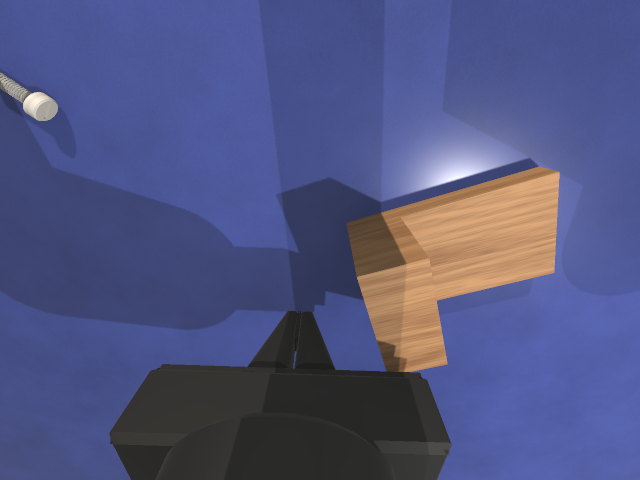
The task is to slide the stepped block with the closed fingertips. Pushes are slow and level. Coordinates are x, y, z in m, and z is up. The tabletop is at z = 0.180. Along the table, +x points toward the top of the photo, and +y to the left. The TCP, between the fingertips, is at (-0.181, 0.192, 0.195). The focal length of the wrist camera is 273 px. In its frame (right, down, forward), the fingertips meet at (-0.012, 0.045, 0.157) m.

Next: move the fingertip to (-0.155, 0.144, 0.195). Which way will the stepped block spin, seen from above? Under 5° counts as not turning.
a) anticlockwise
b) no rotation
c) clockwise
b

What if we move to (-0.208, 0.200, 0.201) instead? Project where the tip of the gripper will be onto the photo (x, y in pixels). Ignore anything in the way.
(286, 358)

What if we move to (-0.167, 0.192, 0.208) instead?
(296, 314)

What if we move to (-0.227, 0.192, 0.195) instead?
(301, 372)
